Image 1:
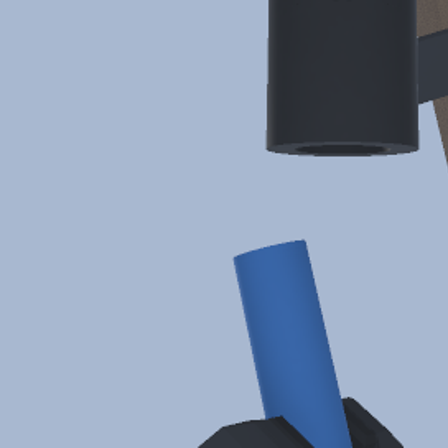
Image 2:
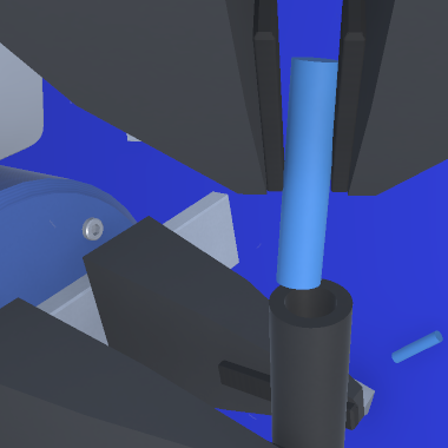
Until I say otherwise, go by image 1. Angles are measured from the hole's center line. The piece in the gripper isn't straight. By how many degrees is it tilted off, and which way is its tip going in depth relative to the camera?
4°, tip away from the camera

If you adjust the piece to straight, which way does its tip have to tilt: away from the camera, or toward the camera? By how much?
Toward the camera, 4 degrees

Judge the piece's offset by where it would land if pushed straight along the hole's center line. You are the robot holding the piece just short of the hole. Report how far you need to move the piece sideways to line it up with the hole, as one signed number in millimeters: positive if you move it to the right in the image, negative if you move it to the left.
+6 mm

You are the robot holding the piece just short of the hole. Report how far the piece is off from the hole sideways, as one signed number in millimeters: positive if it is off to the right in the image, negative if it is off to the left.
-6 mm

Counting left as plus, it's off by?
6 mm

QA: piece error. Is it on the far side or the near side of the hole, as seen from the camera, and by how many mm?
Far side, 2 mm

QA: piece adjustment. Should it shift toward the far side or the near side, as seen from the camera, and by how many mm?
Near side, 2 mm

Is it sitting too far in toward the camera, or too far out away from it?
Too far out away from it

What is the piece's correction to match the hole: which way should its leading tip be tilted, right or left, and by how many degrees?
Right, 13 degrees
